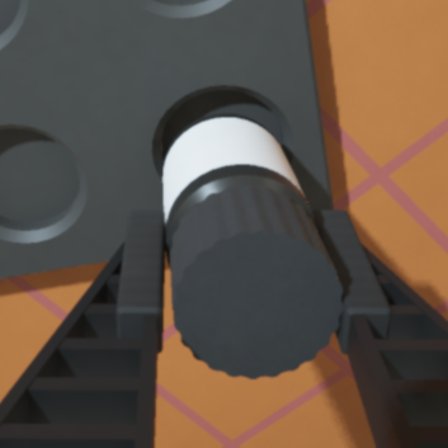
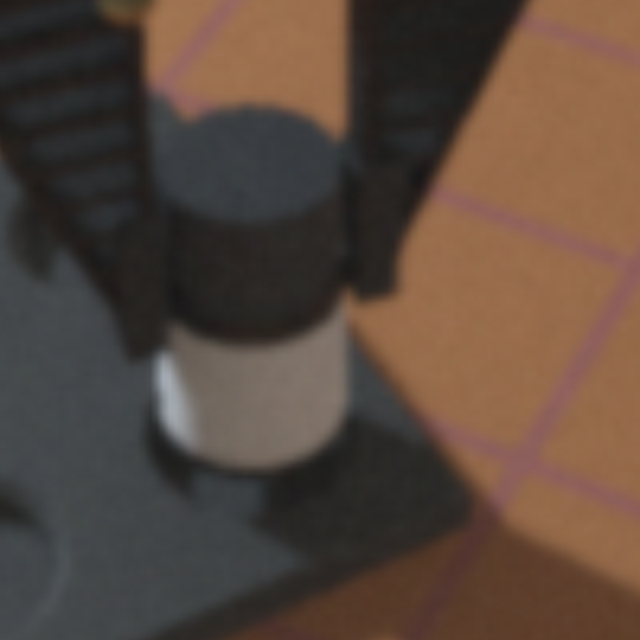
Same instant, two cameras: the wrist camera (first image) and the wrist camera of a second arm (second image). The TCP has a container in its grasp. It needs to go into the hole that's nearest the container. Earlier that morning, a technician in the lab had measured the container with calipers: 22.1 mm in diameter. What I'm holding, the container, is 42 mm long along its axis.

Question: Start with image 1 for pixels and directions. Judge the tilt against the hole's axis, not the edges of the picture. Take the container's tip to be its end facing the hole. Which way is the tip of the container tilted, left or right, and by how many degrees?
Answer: Left, 3 degrees

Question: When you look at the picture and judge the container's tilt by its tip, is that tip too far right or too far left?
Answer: The tip is too far left.

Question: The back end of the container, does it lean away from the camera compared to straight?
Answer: No

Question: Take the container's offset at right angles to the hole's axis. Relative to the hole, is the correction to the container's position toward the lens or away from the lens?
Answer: Toward the lens

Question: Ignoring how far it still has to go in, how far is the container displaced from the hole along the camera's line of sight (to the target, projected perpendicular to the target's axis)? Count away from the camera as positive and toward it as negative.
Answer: +1.6 mm
